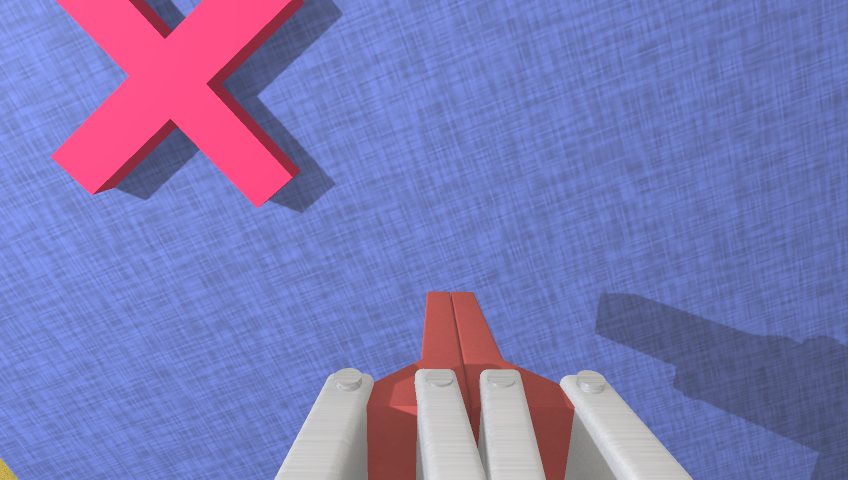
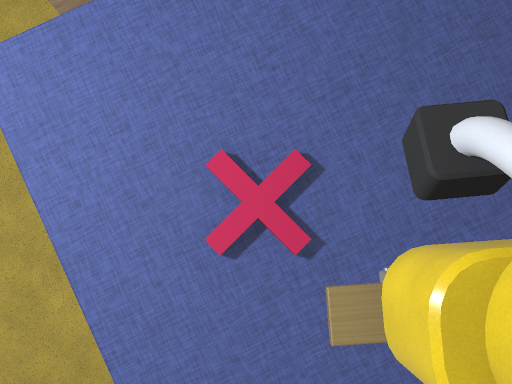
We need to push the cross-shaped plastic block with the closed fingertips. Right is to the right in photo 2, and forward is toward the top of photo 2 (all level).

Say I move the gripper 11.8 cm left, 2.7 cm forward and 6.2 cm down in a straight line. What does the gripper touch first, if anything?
The cross-shaped plastic block
